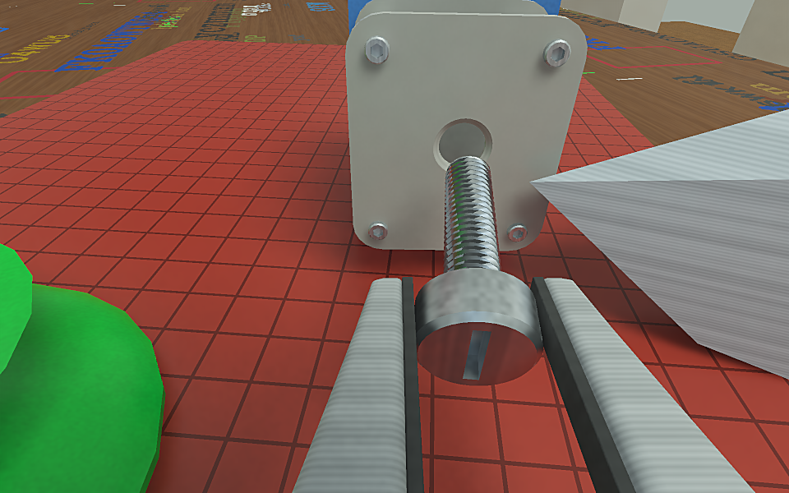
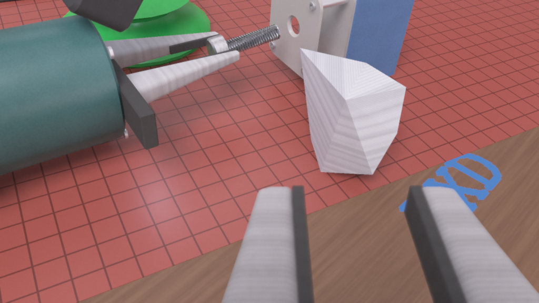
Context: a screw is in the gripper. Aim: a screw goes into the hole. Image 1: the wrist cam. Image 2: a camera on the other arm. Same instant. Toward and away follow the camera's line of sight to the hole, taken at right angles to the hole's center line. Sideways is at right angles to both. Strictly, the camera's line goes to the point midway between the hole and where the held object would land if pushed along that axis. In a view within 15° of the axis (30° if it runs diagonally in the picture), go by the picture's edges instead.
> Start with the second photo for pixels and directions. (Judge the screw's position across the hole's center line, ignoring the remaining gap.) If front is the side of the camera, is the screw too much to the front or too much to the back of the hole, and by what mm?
Too much to the back, 1 mm.
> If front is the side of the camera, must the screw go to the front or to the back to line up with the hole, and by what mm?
To the front, 1 mm.
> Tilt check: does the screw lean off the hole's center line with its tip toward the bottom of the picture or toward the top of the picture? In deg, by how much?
4° up
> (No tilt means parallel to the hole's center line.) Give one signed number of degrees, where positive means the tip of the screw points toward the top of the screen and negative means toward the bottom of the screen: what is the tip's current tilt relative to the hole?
4
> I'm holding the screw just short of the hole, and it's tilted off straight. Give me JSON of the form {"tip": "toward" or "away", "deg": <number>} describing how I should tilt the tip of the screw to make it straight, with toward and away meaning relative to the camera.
{"tip": "away", "deg": 9}
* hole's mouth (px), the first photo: (462, 147)
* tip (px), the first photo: (467, 173)
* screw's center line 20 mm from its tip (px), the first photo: (471, 254)
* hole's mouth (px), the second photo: (293, 26)
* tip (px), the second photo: (277, 31)
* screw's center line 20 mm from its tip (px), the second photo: (242, 43)
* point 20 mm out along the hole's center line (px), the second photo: (261, 34)
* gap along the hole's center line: 10 mm
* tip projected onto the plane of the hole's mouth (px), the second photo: (293, 27)
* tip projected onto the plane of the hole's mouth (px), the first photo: (460, 150)
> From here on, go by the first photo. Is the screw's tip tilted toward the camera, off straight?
Yes.
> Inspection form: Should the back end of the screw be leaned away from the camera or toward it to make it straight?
The back end should be leaned 6° toward the camera.
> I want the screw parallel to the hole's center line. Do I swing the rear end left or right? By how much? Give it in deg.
8° right
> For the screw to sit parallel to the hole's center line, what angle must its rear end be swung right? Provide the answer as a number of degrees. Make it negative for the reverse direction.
8
